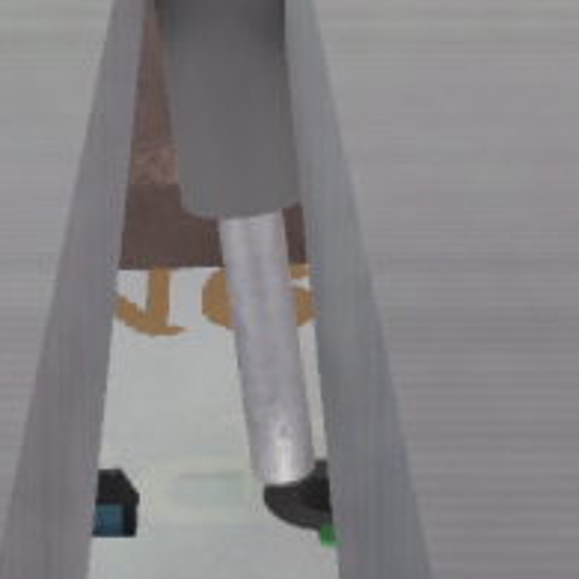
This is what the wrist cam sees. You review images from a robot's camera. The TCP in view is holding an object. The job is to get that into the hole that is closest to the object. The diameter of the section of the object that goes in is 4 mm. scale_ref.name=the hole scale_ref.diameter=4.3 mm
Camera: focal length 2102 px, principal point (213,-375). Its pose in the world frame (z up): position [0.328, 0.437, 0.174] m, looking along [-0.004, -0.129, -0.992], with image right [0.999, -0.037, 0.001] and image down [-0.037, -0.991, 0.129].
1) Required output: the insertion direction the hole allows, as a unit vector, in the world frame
[0.00, -1.00, 0.00]
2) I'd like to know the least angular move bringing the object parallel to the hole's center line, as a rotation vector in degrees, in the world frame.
[3, 0, -6]
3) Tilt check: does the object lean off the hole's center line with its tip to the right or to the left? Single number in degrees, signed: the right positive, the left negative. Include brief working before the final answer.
Tip at (285,476)
20 mm back along its center line: (242,163)
If it were straight, that would be at (274,167)
The difference has a component of 32.3 px to the left
At about 16.37 px/mm, that's 32.3 / 16.37 = 2.0 mm
Its tail end leans asin(2.0 / 20) = 6° that way, so its tip points to the right
So: 6
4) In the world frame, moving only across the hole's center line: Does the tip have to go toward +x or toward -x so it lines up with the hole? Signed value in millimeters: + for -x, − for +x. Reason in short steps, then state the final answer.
Move to the right ≈ 2.7 mm, along [1.00, 0.00, 0.03]
Move further from the camera ≈ -0.1 mm, along [0.03, 0.00, -1.00]
x: 2.7 × 1.0 + -0.1 × 0.03 = 2.7 mm
So: -2.7
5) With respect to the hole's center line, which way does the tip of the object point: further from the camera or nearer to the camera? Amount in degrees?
3 degrees nearer
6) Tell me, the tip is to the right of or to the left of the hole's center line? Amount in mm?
2.7 mm left
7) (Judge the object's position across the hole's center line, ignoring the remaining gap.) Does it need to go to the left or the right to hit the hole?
right
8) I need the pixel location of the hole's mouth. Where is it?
(330,494)
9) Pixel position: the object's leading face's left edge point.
(263,478)
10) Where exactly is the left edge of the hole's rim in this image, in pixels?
(296,494)
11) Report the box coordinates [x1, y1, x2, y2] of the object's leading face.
[263, 465, 307, 487]
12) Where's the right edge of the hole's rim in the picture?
(364,493)
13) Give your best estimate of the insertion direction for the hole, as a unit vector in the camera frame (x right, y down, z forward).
[0.04, 0.99, 0.13]
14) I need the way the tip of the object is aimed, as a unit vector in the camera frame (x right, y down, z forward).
[0.13, 0.99, 0.07]
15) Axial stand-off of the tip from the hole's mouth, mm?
1.2 mm
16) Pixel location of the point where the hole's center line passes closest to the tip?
(329,475)
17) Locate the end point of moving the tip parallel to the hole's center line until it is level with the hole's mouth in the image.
(286,494)
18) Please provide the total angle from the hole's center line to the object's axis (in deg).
7
